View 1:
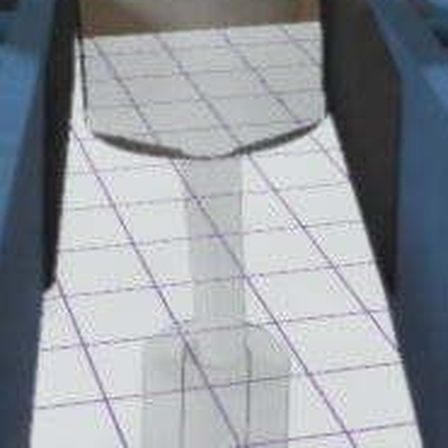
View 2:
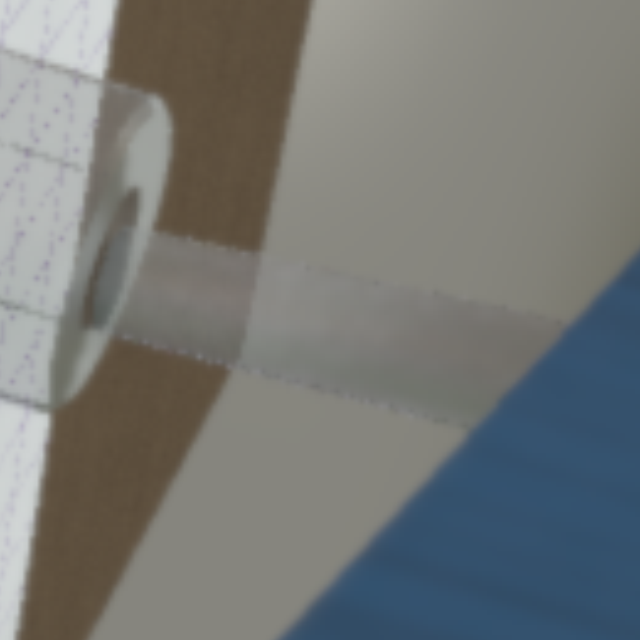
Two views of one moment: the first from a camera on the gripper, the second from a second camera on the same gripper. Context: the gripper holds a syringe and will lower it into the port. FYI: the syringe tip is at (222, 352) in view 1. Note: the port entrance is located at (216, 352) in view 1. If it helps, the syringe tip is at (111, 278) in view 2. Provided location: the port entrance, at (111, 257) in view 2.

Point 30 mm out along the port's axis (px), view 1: (224, 4)
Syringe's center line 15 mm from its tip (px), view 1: (211, 181)
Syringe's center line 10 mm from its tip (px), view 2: (381, 343)
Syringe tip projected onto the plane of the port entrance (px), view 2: (103, 275)
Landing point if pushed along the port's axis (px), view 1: (222, 356)
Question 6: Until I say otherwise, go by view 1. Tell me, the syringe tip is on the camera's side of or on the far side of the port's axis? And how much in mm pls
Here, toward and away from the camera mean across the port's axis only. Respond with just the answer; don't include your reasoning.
0.6 mm to the camera's side
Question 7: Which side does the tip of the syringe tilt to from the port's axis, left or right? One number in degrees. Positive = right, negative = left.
5
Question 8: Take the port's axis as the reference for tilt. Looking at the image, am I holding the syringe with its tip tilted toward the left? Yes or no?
No
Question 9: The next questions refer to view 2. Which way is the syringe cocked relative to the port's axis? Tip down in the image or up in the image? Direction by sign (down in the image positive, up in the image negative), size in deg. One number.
4
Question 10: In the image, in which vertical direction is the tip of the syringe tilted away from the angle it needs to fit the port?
Down
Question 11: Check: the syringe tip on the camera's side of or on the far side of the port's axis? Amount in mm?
0.3 mm to the camera's side
